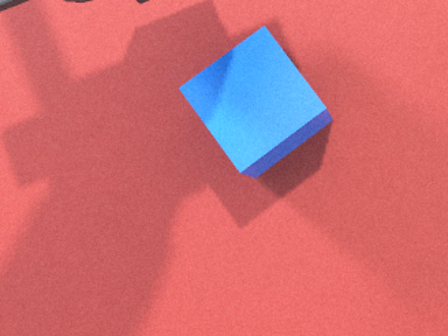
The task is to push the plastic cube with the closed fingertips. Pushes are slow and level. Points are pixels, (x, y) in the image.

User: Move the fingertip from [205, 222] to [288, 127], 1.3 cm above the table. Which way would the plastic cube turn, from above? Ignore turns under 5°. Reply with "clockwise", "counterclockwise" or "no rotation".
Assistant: counterclockwise
